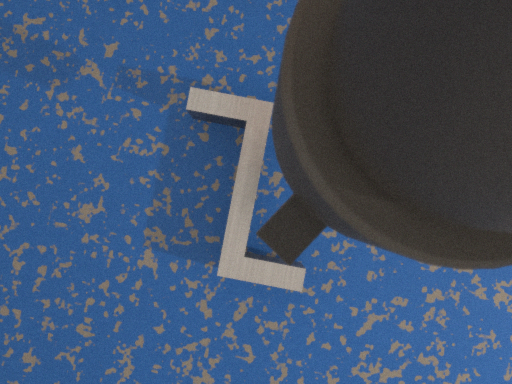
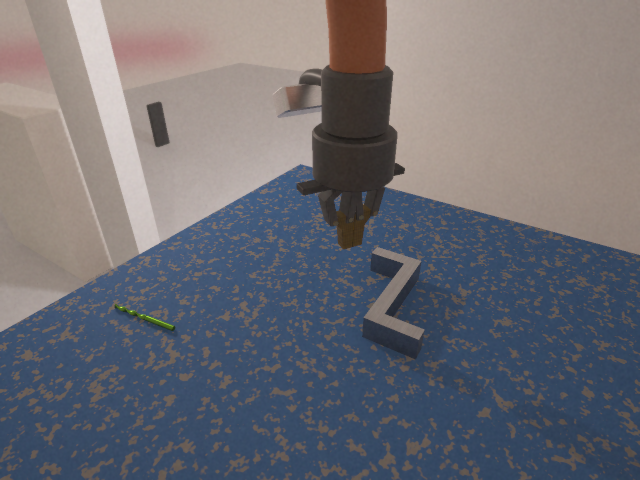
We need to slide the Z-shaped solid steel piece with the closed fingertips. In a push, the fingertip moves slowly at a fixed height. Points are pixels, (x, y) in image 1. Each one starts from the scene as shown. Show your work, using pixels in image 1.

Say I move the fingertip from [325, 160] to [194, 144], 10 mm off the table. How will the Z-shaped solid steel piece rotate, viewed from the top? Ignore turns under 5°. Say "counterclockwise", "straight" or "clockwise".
Center of mass: [246, 189]
Looking along the push, its line passes 26 mm right of the center of mass.
Pushing on the right turns it counterclockwise.
Answer: counterclockwise

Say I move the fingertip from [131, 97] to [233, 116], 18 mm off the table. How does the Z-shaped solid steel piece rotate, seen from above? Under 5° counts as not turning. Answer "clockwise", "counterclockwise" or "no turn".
Center of mass: [246, 189]
Looking along the push, its line passes 44 mm left of the center of mass.
Pushing on the left turns it clockwise.
Answer: clockwise

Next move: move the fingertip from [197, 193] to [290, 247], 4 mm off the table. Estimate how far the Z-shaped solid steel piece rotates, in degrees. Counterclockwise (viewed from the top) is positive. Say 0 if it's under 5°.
Center of mass: [246, 189]
Looking along the push, its line passes 19 mm right of the center of mass.
Pushing on the right turns it counterclockwise.
Answer: 29

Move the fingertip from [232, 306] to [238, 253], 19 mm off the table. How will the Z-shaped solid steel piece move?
Center of mass: [246, 189]
The line of the push goes through the center of mass.
That leaves almost no lever to turn it.
Answer: It slides along with almost no turn.

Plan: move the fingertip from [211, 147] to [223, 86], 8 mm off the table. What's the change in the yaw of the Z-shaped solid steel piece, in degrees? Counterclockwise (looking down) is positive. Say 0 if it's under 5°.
Center of mass: [246, 189]
Looking along the push, its line passes 28 mm left of the center of mass.
Pushing on the left turns it clockwise.
Answer: -11

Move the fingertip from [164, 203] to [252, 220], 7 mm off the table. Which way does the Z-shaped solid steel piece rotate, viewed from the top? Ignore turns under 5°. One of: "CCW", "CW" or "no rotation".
Center of mass: [246, 189]
Looking along the push, its line passes 19 mm right of the center of mass.
Pushing on the right turns it counterclockwise.
Answer: CCW
